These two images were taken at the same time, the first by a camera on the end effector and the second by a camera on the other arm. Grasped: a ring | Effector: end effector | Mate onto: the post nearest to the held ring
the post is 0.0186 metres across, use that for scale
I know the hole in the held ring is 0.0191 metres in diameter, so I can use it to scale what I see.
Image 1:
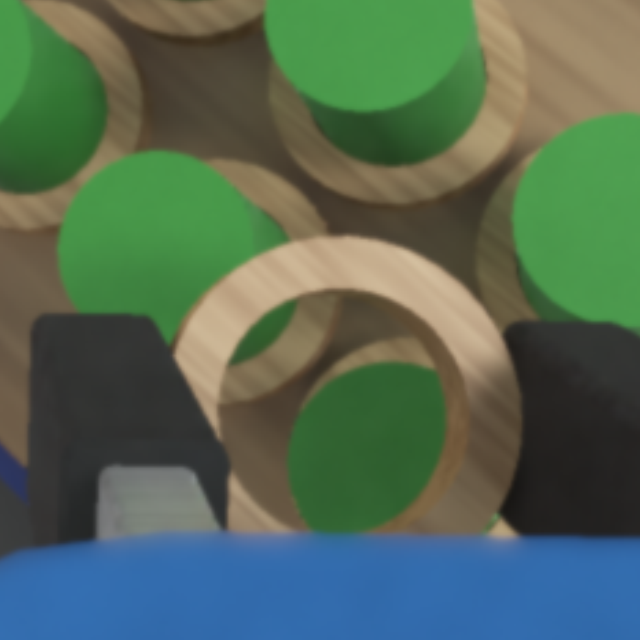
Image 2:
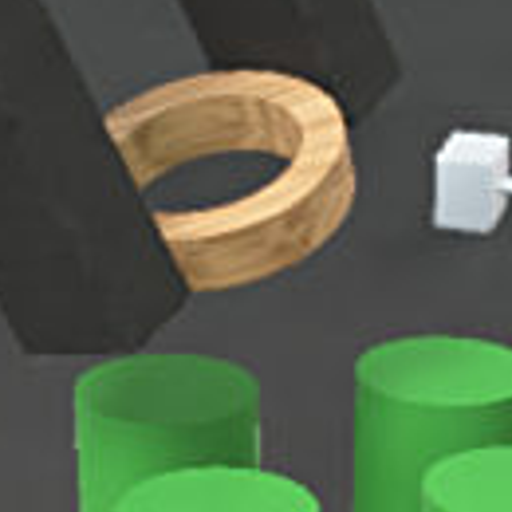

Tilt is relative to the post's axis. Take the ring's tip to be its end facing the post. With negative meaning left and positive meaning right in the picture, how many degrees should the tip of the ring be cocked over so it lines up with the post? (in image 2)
-12.0°
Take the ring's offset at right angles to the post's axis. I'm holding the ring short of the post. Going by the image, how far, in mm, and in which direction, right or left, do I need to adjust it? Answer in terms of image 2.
5.4 mm, left
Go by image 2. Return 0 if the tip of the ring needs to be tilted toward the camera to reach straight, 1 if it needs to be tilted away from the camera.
0
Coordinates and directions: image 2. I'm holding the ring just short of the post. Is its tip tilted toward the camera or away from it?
Away from the camera.
